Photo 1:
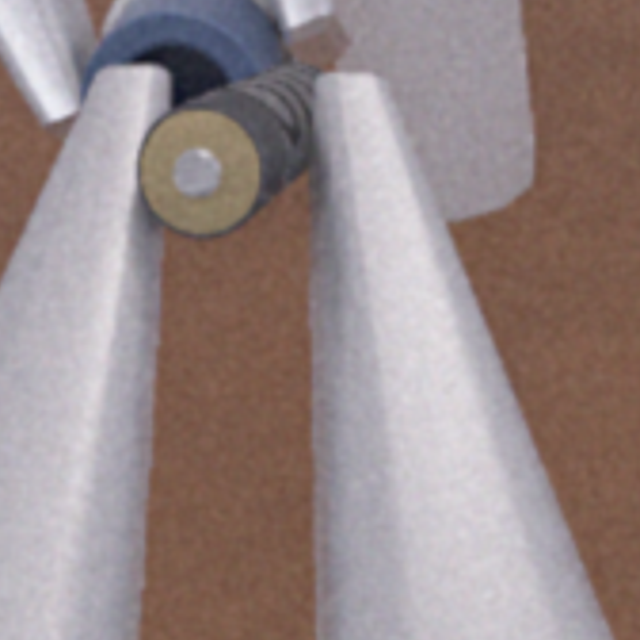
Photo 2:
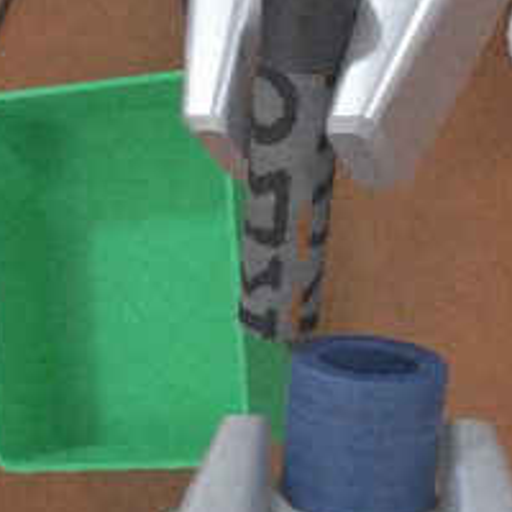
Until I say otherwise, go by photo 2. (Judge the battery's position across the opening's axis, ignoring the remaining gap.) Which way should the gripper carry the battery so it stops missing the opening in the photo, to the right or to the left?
It should carry it to the right.

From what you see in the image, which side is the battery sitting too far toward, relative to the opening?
The left

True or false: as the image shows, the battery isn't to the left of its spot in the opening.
False

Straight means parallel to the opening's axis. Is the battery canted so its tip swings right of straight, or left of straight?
Left

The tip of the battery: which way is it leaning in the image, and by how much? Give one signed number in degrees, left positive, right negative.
2°

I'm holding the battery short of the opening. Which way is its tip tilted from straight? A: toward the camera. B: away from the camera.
B

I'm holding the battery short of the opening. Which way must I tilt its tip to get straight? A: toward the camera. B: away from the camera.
A

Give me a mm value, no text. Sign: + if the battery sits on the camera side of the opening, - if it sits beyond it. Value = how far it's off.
-4.8
